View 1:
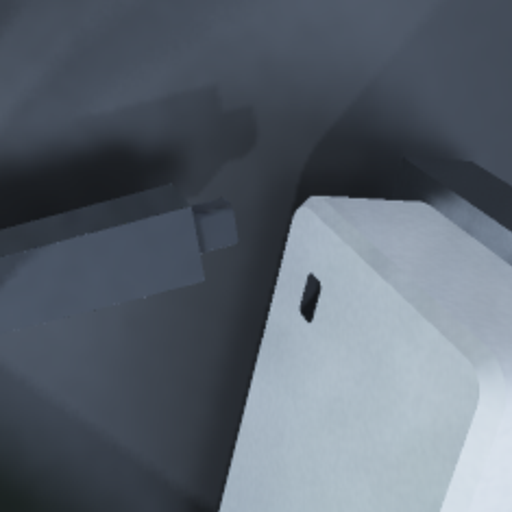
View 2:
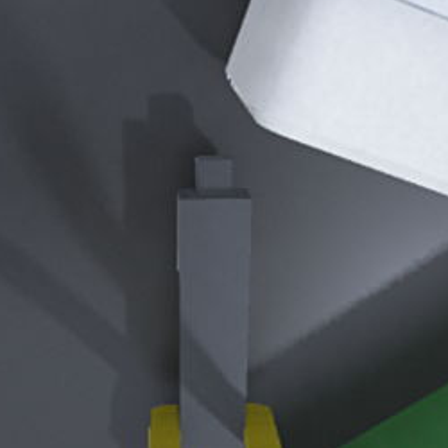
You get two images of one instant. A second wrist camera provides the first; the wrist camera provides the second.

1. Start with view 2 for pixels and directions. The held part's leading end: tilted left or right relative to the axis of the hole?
left
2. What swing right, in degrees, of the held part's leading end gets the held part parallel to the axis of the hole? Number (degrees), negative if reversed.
19.9
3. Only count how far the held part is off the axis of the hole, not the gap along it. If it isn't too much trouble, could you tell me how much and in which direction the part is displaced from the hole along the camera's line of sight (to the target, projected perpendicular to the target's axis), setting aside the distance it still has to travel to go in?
2 mm away from the camera
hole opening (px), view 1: [310, 298]
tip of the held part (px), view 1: [230, 220]
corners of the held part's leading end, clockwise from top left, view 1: [222, 194], [233, 205], [239, 246], [228, 234]
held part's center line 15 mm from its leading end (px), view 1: [98, 255]
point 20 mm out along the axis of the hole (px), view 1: [130, 287]
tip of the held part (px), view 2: [214, 158]
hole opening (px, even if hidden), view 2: [299, 112]
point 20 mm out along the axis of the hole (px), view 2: [240, 255]
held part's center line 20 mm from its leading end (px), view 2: [212, 299]
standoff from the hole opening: 9 mm
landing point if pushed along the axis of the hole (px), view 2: [240, 89]
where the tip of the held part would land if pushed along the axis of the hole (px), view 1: [314, 225]
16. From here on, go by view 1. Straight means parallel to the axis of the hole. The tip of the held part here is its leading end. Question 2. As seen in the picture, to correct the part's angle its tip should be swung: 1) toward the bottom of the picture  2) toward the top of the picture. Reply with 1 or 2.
1
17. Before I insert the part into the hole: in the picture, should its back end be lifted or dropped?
Lifted
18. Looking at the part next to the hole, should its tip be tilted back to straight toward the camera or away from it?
Its tip should be tilted back away from the camera.
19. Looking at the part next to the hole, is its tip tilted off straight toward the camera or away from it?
Its tip is tilted off toward the camera.
